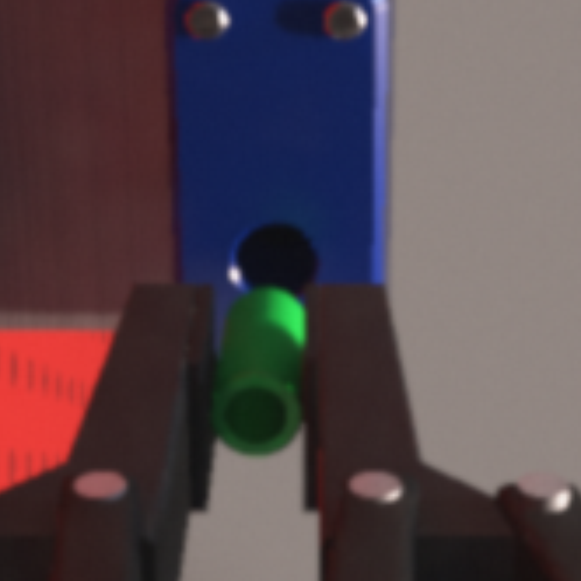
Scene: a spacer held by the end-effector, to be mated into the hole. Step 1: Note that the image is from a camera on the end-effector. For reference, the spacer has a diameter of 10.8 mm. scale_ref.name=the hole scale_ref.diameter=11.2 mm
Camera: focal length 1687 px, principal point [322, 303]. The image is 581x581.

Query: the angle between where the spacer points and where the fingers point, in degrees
2°

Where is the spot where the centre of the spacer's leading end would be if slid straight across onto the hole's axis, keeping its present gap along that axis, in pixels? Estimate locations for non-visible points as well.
[272, 294]

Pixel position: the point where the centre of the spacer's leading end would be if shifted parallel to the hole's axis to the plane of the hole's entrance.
[267, 294]

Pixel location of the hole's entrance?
[274, 263]

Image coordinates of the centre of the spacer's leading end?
[265, 327]

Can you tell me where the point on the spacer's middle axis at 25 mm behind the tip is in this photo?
[256, 407]

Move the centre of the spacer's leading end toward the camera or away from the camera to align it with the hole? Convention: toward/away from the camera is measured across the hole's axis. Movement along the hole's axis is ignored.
Toward

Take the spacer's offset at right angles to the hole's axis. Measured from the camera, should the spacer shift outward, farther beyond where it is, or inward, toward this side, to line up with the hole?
Inward

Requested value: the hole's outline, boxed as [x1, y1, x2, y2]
[233, 224, 316, 300]

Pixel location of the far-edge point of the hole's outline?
[272, 301]

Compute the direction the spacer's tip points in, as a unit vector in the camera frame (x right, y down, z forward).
[0.01, -0.36, 0.93]

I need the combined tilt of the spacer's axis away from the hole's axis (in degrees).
2°
